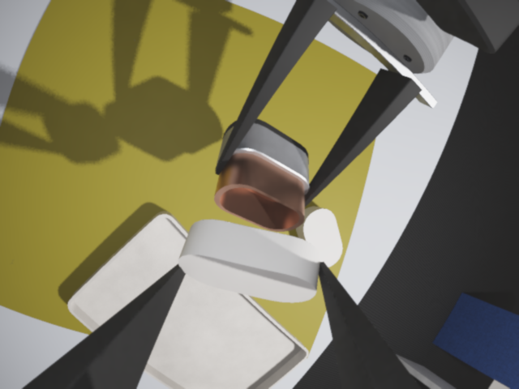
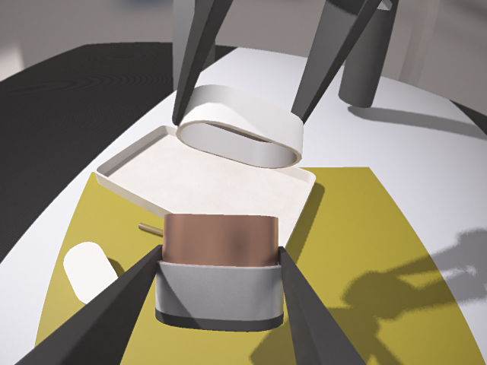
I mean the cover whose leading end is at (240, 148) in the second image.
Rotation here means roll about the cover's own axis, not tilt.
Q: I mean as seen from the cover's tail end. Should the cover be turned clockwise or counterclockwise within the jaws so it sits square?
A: counterclockwise
